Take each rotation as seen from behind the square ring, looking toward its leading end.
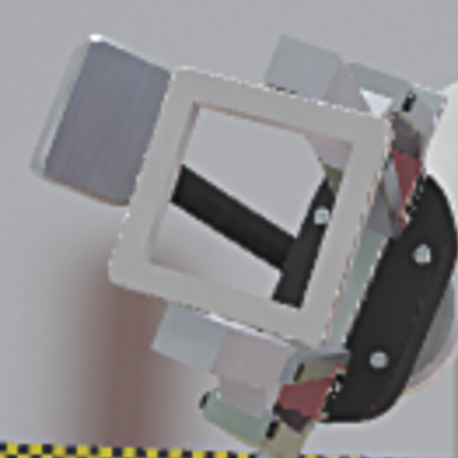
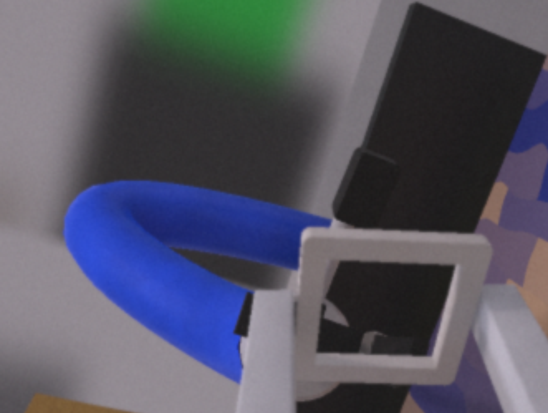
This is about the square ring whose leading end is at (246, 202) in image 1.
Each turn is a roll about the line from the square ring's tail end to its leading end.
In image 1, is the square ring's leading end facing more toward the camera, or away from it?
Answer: toward
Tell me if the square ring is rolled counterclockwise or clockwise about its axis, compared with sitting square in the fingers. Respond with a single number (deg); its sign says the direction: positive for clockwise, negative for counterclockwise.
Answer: 5.1
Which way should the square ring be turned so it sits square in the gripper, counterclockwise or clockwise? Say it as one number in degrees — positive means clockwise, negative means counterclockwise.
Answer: -5.1
